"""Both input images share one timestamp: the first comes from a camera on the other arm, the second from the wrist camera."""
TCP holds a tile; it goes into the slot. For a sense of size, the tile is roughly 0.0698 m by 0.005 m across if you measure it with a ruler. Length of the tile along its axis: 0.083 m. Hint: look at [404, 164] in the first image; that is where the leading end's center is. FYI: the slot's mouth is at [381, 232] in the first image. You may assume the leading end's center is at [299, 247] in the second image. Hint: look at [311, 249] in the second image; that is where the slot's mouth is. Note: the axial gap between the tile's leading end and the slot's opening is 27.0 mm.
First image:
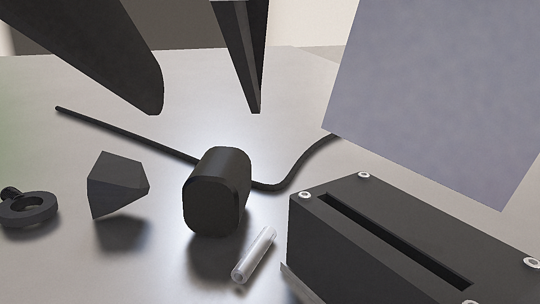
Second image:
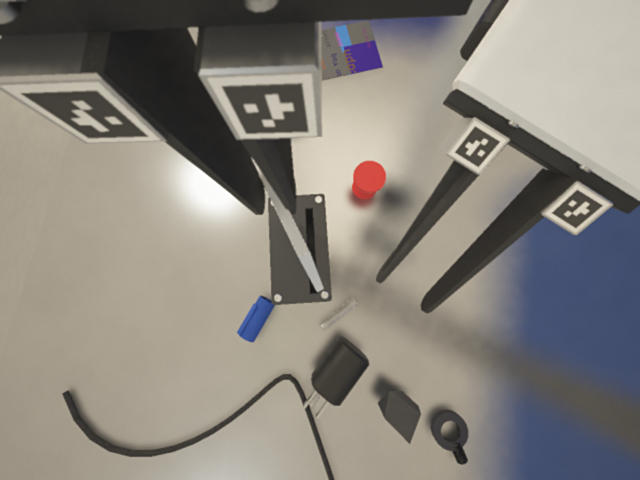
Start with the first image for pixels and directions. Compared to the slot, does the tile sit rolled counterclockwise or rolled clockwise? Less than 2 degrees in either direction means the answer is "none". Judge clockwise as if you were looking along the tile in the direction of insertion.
counterclockwise
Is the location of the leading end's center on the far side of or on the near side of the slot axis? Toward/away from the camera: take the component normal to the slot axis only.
far side
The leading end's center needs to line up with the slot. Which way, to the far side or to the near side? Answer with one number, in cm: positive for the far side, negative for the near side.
-0.70
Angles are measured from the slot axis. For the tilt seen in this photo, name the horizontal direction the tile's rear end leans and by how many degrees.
Right, 12°
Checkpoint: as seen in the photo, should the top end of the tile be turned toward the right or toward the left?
left
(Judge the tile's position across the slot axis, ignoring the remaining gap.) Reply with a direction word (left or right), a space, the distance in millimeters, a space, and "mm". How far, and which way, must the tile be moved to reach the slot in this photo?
left 4.0 mm
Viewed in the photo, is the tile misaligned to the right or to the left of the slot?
Right
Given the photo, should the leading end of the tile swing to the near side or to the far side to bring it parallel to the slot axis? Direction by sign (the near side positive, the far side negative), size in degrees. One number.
4
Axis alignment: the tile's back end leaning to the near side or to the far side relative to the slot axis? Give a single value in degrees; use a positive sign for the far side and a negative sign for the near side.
-4
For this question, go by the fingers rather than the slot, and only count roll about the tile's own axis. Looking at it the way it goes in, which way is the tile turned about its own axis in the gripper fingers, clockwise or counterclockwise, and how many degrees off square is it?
26° counterclockwise
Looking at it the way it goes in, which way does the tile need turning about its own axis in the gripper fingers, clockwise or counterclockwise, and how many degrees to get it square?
26° clockwise
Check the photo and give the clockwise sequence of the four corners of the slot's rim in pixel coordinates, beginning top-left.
[316, 195], [326, 192], [472, 283], [461, 290]
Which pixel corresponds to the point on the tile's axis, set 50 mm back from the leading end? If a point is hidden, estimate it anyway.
[464, 31]
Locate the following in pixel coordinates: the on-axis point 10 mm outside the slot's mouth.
[385, 210]
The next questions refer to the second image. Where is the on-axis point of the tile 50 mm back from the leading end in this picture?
[285, 218]
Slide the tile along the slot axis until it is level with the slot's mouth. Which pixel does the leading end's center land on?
[301, 251]
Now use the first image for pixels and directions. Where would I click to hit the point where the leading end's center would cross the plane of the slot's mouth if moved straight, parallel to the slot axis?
[393, 225]
